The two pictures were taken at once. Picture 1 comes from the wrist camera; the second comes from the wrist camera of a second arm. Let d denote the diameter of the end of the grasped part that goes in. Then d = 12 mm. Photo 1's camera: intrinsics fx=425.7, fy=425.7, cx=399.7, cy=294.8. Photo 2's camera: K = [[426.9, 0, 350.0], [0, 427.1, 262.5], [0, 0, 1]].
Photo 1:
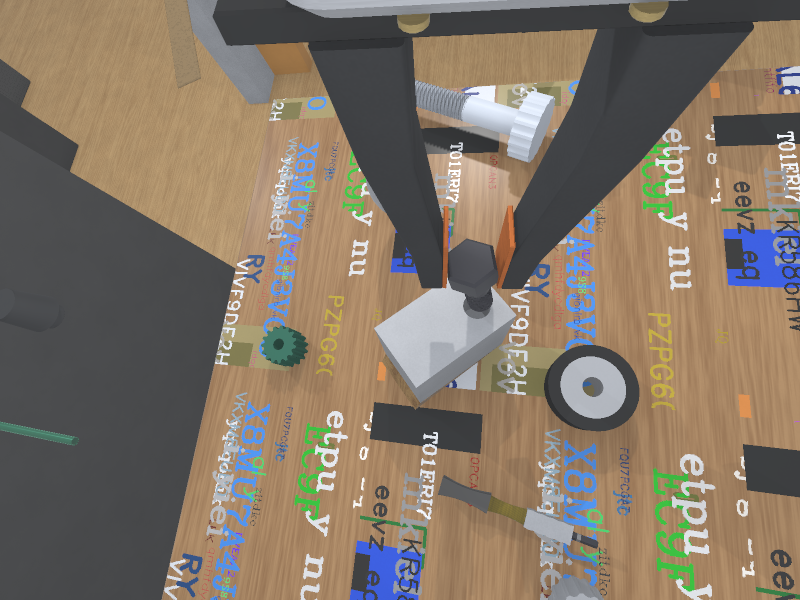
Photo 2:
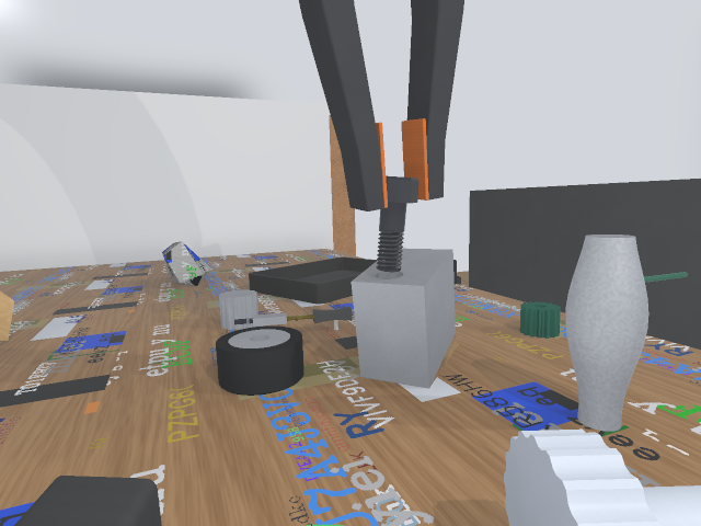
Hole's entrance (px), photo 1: (476, 305)
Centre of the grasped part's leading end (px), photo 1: (480, 300)
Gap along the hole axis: 3.3 mm
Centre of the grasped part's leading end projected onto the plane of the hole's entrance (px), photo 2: (389, 276)
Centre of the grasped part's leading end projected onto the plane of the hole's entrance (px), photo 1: (479, 303)

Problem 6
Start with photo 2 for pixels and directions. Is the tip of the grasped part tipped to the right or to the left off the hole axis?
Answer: Left

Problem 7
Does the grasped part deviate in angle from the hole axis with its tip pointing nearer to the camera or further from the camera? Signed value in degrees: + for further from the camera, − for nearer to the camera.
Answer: -5.6

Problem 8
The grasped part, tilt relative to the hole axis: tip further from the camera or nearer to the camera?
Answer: Nearer

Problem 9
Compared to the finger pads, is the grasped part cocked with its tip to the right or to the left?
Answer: Left
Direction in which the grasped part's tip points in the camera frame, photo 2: [-0.06, 0.98, 0.20]
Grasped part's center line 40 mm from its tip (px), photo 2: (395, 181)
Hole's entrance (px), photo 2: (389, 274)

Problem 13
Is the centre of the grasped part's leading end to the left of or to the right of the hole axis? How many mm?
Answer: Left, 0.3 mm
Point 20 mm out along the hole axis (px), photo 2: (386, 233)

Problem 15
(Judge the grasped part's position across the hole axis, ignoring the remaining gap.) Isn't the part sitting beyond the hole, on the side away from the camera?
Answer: No

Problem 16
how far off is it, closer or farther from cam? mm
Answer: closer, 2.0 mm
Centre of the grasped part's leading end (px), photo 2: (388, 269)

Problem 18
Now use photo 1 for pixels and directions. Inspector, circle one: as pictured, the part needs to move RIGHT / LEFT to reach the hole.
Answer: Left

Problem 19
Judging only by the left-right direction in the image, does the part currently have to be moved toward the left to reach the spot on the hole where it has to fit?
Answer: Yes
